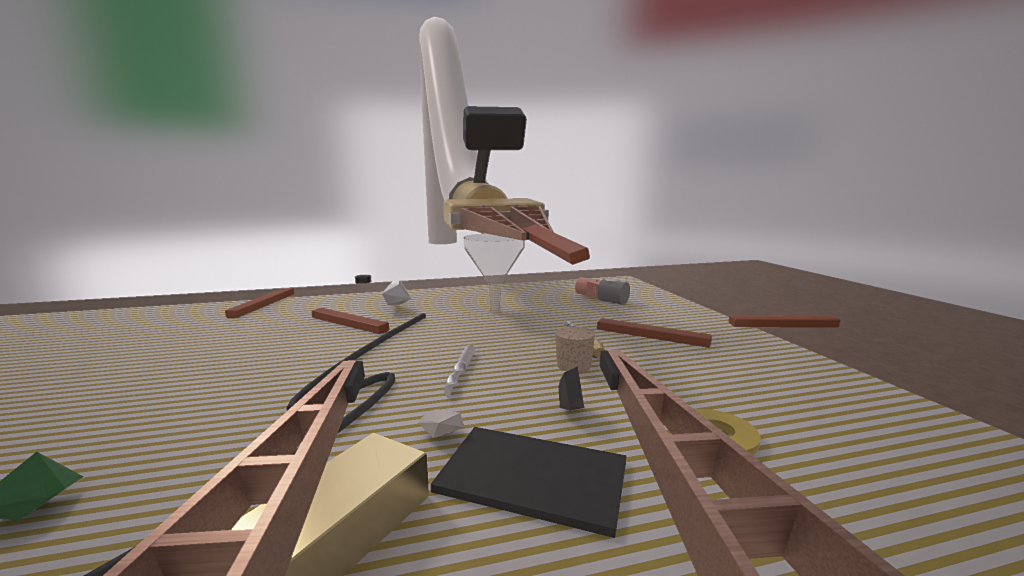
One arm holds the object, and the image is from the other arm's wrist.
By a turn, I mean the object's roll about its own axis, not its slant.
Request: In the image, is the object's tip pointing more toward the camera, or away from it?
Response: toward
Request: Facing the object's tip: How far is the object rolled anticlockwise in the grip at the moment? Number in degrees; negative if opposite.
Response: 15
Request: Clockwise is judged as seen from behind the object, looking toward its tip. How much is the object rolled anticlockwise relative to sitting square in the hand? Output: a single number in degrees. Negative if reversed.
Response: -15
